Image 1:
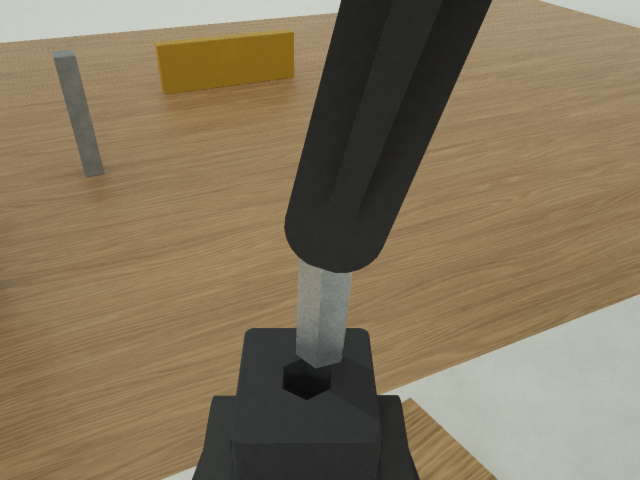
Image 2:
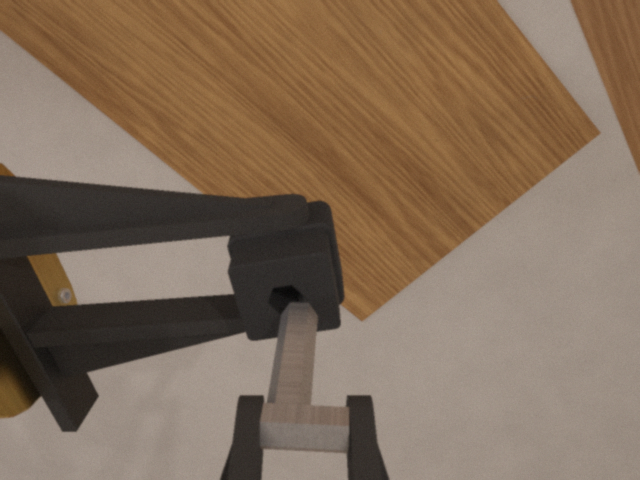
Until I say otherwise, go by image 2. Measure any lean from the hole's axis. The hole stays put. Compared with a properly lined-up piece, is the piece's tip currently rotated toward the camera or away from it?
The tip is rotated 2° toward the camera.
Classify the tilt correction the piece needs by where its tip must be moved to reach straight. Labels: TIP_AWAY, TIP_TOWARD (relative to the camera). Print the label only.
TIP_AWAY
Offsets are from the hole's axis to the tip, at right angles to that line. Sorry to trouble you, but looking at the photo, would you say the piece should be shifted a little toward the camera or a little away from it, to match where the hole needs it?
toward
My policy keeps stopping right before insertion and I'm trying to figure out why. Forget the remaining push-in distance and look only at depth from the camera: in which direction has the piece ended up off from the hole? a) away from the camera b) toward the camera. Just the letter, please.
a
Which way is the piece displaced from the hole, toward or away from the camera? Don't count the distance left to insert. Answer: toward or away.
away
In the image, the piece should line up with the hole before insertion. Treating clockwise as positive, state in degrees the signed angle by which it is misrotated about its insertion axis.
+11°
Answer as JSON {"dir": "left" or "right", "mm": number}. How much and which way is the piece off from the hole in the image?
{"dir": "right", "mm": 3}
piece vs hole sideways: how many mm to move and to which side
3 mm, left
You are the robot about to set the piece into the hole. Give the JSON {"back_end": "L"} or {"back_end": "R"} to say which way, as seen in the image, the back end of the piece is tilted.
{"back_end": "L"}
